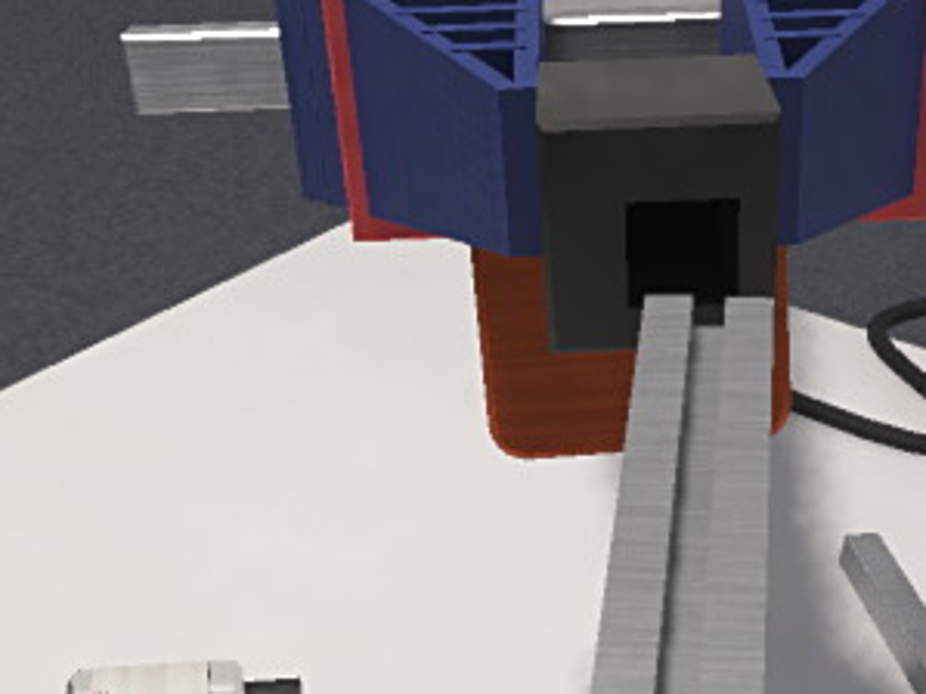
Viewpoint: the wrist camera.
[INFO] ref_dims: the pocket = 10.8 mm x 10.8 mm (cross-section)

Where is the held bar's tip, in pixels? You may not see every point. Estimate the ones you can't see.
[708, 349]
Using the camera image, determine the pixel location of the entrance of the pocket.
[682, 254]
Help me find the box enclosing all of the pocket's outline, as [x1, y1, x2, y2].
[624, 197, 739, 309]
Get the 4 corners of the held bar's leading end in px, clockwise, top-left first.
[645, 295], [773, 298], [768, 400], [647, 396]
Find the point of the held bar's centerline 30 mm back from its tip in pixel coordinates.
[687, 620]
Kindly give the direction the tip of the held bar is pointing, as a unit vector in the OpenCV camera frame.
[0.10, -0.68, 0.73]
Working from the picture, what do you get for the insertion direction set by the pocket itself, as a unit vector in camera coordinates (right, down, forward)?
[-0.03, -0.53, 0.85]
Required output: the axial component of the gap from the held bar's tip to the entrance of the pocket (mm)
24.9 mm
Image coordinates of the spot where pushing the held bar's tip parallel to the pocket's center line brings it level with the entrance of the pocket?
[685, 237]
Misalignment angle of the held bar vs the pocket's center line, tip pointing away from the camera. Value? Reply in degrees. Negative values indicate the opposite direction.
-9.3
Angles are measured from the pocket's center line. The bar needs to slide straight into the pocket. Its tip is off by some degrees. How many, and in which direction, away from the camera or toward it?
9.3 degrees, toward the camera.
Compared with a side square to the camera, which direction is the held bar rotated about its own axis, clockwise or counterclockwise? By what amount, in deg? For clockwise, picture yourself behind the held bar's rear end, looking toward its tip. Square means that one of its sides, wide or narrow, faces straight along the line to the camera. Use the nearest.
counterclockwise, 3.2 degrees
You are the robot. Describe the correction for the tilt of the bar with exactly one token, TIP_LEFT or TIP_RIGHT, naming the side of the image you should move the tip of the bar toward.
TIP_LEFT
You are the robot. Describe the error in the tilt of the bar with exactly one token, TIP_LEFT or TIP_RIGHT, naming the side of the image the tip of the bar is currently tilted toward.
TIP_RIGHT
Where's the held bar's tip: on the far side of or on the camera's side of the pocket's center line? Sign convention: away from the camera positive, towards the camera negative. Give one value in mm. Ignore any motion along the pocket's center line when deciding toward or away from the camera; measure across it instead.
-1.6
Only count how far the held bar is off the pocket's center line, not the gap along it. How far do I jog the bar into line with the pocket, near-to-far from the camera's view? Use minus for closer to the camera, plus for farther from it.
+1.6 mm
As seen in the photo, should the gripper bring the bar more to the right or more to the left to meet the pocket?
It should bring it more to the left.
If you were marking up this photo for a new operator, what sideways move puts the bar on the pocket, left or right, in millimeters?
Left, 0.6 mm
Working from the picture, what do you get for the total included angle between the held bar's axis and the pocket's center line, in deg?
13.1 degrees
